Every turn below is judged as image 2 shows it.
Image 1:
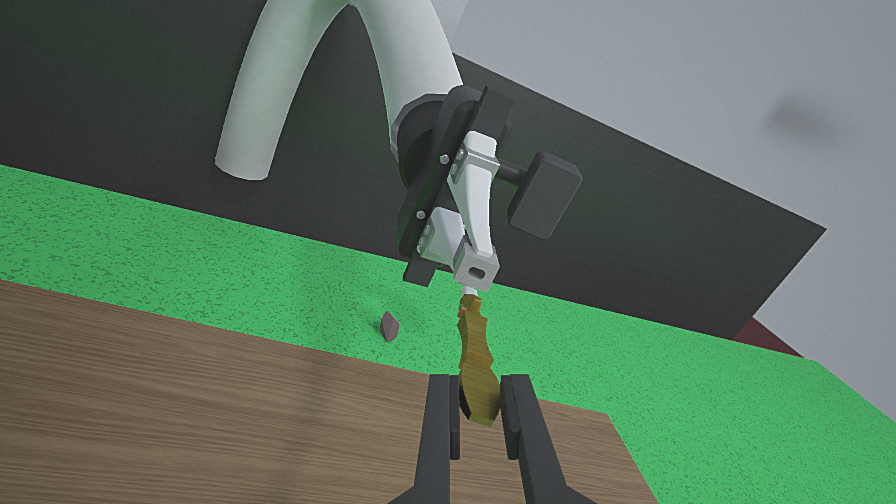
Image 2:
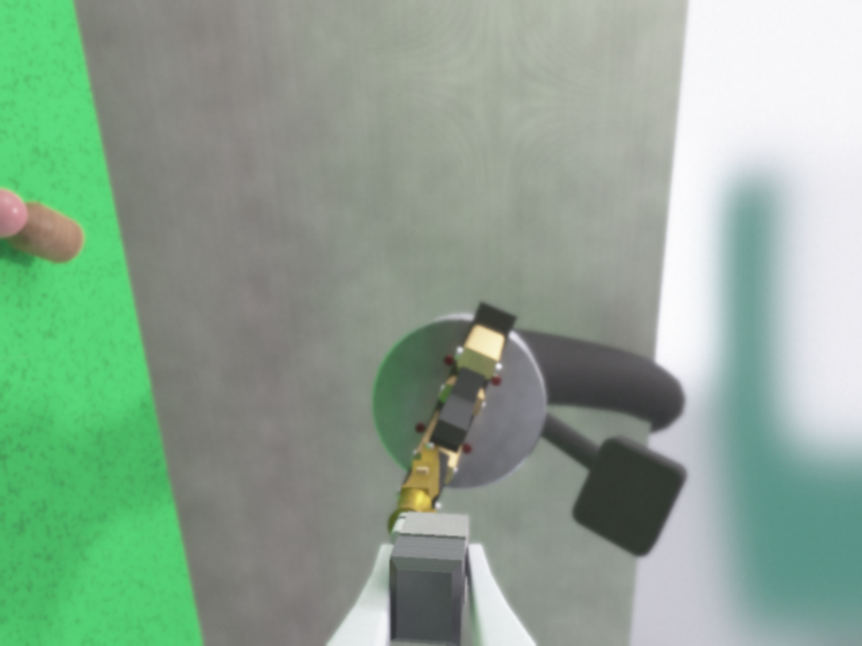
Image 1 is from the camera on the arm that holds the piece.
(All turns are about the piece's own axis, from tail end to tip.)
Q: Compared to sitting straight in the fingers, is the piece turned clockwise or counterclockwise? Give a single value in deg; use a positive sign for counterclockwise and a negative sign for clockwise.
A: 22.2
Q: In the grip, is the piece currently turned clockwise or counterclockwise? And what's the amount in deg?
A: 22.2 deg counterclockwise
